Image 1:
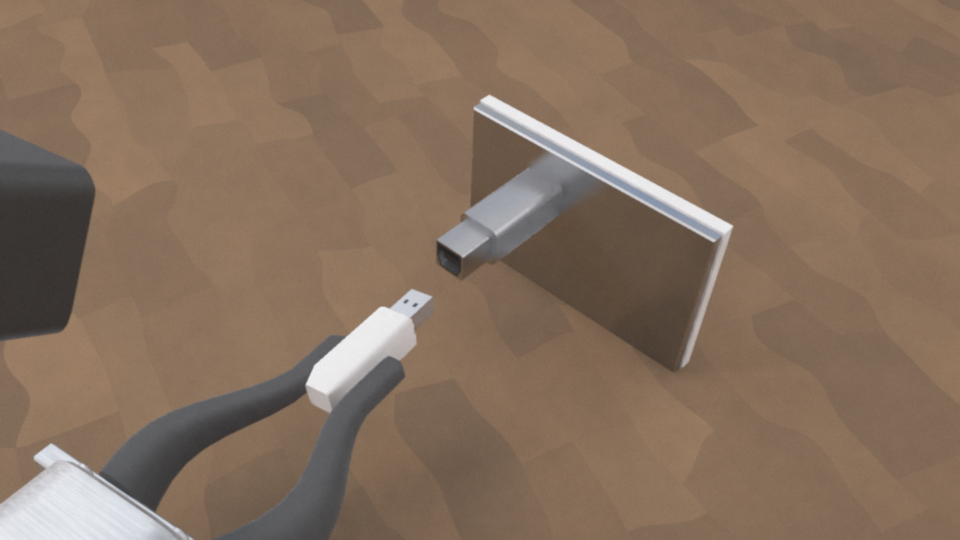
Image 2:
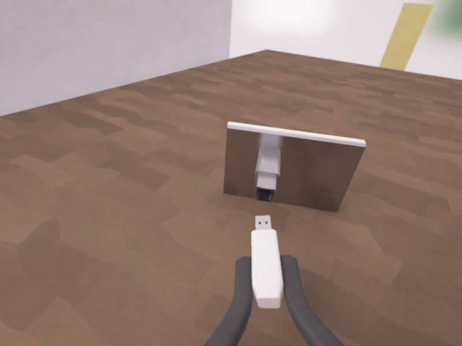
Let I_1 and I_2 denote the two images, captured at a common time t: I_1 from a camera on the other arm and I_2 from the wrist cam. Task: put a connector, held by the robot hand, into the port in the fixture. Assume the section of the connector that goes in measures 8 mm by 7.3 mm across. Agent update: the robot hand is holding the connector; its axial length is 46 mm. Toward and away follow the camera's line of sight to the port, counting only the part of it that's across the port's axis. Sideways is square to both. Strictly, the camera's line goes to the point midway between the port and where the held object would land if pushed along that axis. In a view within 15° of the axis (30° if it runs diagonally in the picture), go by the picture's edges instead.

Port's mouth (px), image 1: (449, 260)
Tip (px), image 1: (424, 301)
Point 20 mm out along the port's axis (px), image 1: (401, 295)
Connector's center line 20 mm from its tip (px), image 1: (381, 341)
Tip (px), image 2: (262, 220)
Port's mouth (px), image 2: (264, 194)
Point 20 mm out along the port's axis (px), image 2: (262, 219)
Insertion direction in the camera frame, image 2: [0.18, -0.56, 0.81]
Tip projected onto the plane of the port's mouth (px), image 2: (264, 206)
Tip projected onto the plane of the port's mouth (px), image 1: (451, 281)

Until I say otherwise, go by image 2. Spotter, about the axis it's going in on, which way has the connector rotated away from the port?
Counterclockwise

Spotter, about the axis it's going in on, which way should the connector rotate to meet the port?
Clockwise

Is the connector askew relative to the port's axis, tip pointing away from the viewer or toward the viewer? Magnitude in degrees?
1° away

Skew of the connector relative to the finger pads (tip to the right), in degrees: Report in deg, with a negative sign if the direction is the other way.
0

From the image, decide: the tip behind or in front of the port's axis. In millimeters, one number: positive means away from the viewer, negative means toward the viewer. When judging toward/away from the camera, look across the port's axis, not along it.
8.6

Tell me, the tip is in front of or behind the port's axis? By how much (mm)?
8.6 mm behind

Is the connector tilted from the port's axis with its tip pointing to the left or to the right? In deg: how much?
7° left
